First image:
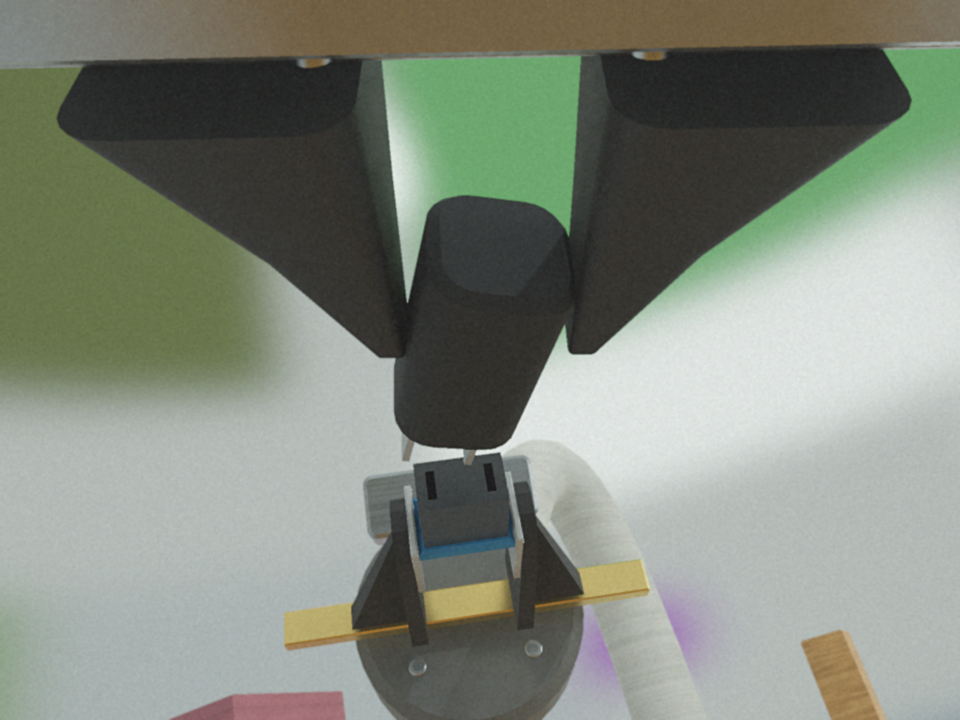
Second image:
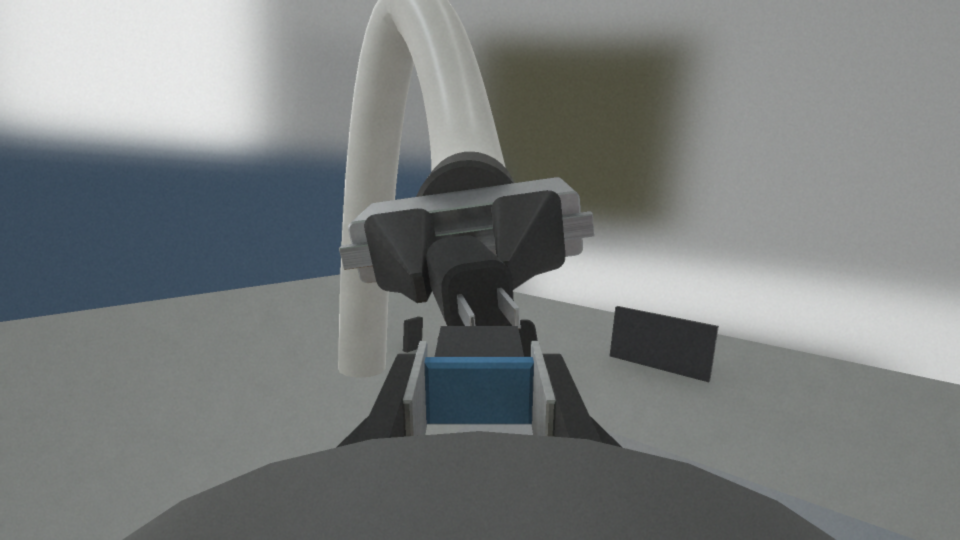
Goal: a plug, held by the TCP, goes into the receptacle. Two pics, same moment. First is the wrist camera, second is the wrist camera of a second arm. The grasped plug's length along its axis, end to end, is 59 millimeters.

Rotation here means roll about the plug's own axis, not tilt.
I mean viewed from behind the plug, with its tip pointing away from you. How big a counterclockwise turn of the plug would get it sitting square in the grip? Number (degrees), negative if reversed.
-3.5
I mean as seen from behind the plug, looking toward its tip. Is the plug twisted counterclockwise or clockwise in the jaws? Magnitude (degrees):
Counterclockwise, 3.5 degrees
